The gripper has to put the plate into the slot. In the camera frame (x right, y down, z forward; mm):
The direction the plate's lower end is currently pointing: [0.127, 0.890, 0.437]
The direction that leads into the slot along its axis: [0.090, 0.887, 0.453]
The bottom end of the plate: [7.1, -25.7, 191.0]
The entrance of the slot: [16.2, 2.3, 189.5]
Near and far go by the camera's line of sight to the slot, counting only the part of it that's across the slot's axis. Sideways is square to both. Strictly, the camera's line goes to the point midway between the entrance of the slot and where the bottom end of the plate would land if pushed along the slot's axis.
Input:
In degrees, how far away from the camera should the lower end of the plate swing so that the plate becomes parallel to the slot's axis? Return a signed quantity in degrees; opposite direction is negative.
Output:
+1
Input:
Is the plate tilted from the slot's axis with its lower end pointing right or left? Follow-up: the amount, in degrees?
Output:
2° right
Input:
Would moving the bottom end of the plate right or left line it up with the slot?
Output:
Right
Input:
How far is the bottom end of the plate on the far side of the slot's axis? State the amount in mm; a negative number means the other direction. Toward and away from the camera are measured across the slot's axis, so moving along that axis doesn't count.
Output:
+14
